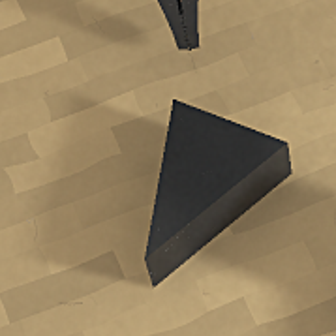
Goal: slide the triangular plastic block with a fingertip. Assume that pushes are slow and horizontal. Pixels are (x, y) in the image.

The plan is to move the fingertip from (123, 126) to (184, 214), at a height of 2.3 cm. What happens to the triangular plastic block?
It slides, and turns counterclockwise by about 25° (seen from above).

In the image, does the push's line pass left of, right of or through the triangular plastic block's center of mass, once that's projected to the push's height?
Left of it

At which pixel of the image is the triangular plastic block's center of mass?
(206, 180)

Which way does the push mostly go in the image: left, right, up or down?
down
